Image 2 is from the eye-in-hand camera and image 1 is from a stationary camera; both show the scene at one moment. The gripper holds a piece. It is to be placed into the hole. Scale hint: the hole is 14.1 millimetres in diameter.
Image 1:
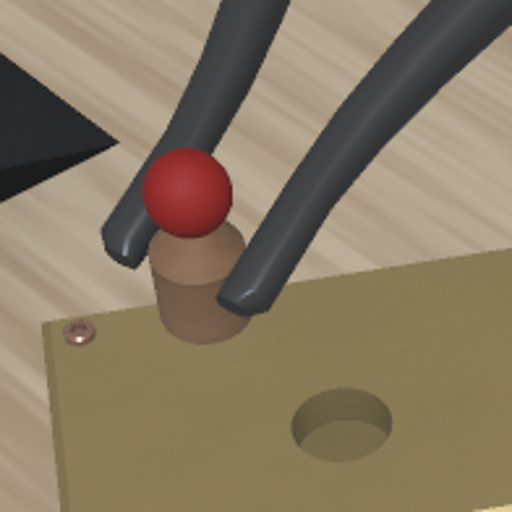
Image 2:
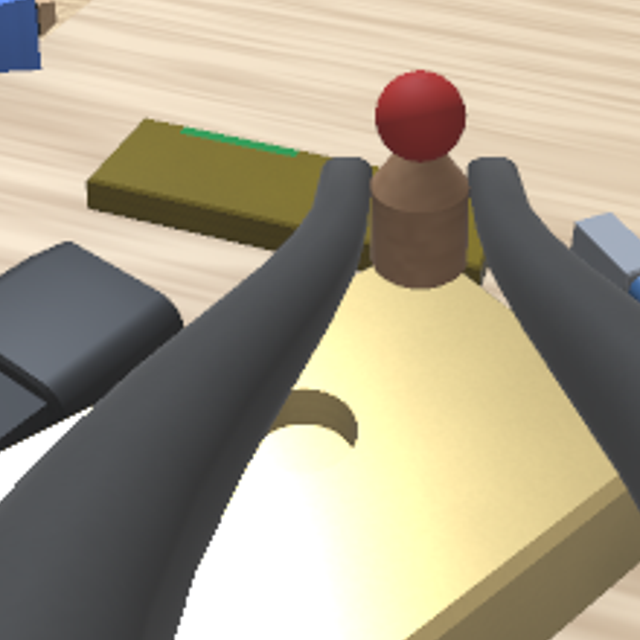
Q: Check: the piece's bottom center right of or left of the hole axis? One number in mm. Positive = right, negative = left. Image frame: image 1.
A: -15.3

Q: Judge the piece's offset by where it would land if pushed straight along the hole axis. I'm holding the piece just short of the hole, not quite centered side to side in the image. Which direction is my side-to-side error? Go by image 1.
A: Leftward.

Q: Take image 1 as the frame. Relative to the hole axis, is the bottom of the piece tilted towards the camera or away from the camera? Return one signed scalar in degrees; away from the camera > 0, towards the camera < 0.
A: 4.0

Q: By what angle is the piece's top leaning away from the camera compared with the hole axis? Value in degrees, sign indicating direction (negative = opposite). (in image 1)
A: -4.0
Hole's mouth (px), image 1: [341, 424]
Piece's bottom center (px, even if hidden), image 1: [207, 312]
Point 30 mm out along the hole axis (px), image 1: [321, 262]
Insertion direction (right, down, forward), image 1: [-0.01, 0.63, 0.78]
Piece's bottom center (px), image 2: [419, 261]
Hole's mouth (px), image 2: [303, 429]
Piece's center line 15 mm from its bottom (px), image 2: [420, 159]
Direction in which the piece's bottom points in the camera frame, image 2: [0.00, 0.90, 0.43]
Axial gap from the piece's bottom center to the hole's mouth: 21.9 mm
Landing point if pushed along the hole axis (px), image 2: [408, 390]
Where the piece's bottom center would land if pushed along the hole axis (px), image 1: [229, 427]

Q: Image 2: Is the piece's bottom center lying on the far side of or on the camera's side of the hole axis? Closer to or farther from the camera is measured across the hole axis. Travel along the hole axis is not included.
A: Far side
